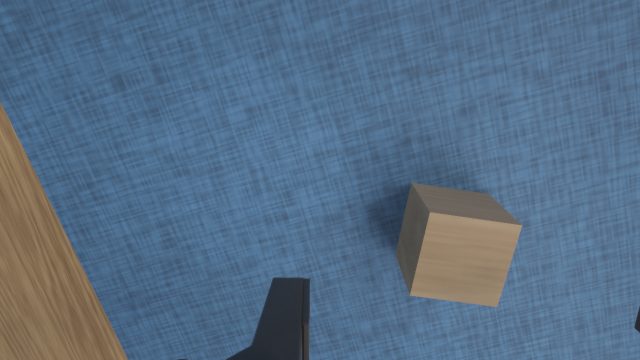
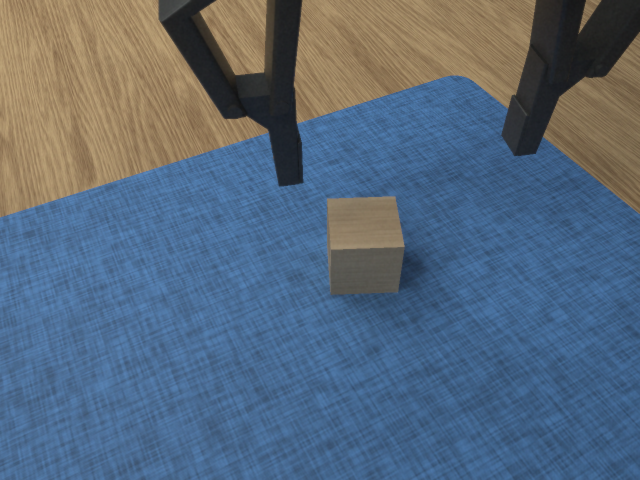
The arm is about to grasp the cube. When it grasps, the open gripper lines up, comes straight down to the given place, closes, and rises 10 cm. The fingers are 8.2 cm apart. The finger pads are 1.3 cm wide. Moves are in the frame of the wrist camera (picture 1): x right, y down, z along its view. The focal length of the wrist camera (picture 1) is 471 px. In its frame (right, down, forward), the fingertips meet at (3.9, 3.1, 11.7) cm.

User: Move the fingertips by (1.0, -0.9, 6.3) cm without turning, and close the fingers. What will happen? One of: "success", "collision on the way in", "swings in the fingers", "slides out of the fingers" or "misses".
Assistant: success
